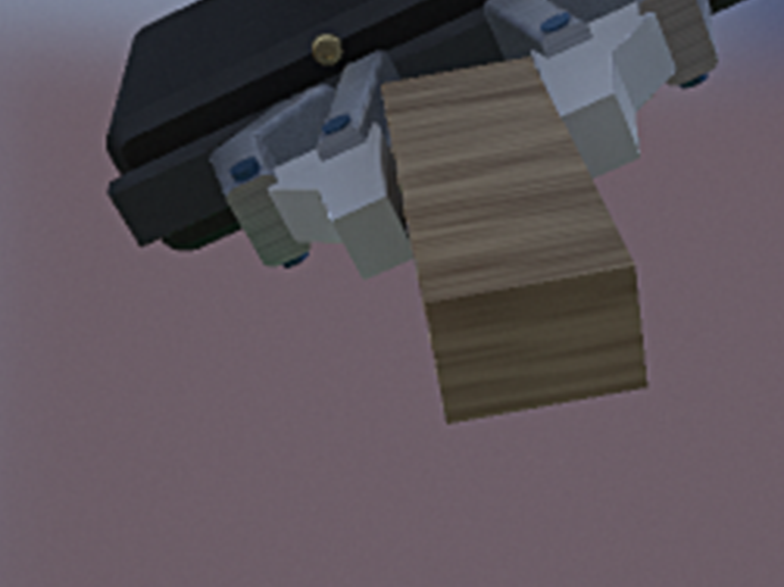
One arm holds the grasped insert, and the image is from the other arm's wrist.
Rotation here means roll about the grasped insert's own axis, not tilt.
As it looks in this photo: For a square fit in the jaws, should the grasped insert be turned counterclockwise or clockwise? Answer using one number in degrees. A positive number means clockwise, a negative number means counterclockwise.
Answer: -15
